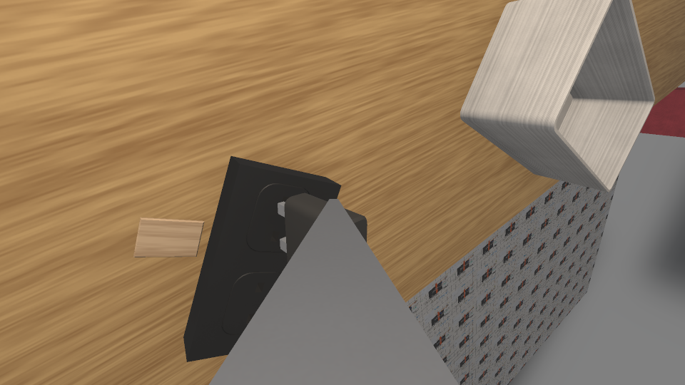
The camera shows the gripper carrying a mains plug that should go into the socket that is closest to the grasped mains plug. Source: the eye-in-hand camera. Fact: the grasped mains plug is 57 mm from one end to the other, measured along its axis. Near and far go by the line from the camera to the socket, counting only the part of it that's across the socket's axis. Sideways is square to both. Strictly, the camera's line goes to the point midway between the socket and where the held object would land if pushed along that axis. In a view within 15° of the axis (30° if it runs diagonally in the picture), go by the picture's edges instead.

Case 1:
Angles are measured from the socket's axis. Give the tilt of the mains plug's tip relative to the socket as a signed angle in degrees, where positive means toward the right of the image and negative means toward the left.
-11°
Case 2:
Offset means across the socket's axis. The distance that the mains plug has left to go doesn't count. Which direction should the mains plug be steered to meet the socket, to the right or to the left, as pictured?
It should be steered to the right.
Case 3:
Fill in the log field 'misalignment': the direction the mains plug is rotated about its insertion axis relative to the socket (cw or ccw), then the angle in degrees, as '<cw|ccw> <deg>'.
ccw 19
